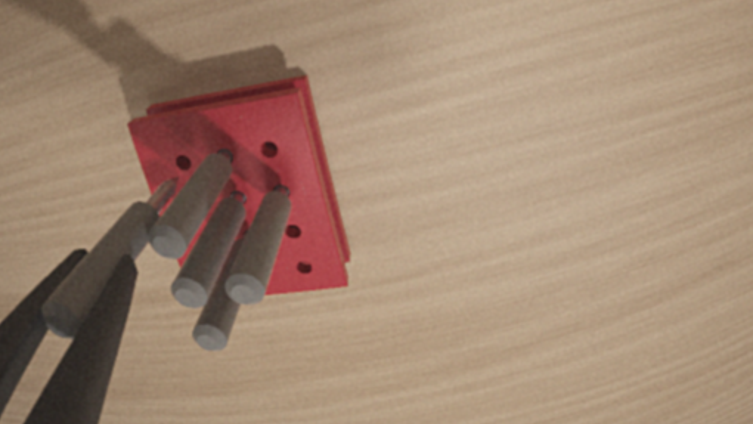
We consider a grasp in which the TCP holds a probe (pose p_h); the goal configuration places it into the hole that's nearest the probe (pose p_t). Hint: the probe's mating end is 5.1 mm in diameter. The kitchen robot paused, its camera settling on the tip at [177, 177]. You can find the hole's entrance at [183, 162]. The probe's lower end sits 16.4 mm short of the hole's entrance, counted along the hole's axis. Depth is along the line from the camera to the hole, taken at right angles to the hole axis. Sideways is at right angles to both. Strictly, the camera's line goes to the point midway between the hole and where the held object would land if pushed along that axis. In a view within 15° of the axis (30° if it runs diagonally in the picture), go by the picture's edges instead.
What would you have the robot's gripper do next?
Move the probe 1.6 mm left and 4.8 mm away from the camera. Then guide it straight in.
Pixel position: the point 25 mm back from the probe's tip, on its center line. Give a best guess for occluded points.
[145, 216]
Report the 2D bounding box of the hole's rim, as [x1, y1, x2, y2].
[175, 154, 191, 170]
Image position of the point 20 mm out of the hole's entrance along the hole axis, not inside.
[161, 188]
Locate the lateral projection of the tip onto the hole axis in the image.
[165, 183]
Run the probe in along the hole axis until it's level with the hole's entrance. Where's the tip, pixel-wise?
[194, 156]
